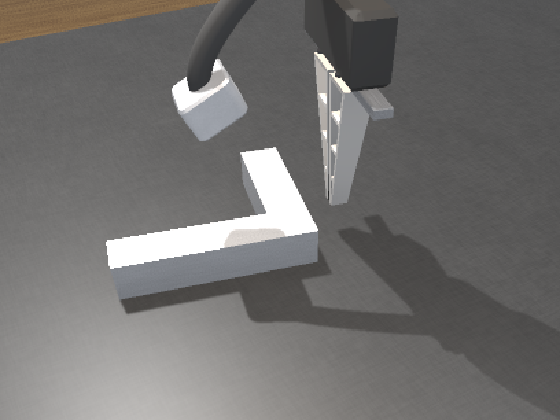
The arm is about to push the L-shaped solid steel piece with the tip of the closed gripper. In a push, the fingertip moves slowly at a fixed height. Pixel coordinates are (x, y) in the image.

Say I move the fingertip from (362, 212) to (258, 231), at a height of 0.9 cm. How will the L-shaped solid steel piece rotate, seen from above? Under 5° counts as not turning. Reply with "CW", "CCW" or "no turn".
no turn

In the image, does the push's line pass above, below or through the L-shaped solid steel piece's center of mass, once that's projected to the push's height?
Through it

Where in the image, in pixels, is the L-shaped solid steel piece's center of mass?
(238, 228)

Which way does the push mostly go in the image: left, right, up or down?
left
